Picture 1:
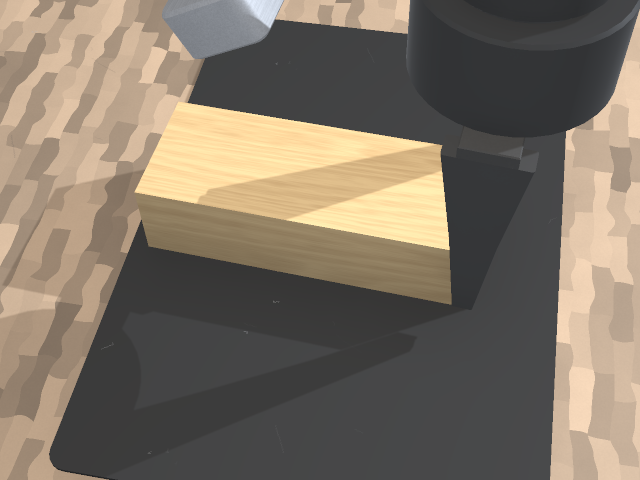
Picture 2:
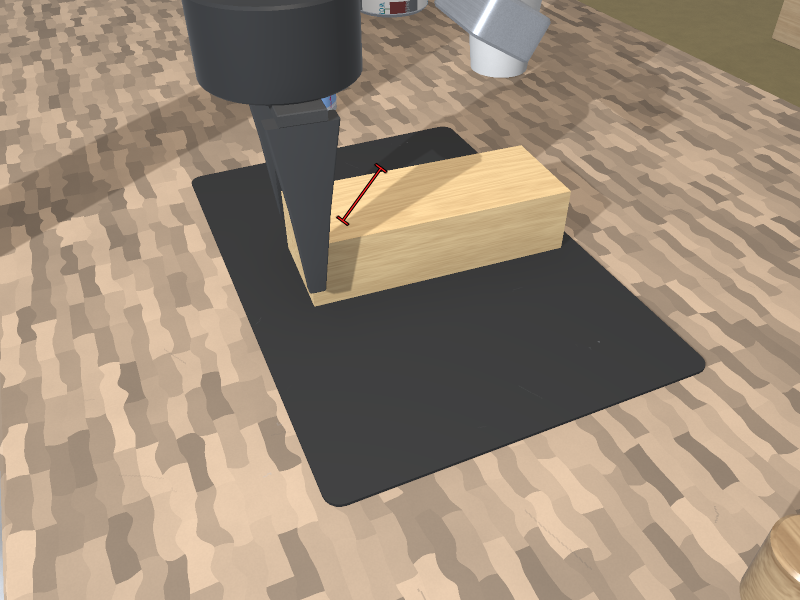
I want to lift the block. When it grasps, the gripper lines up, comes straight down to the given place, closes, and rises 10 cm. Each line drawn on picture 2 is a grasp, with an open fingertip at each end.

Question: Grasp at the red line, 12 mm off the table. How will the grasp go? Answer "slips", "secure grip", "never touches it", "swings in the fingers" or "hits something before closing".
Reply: hits something before closing
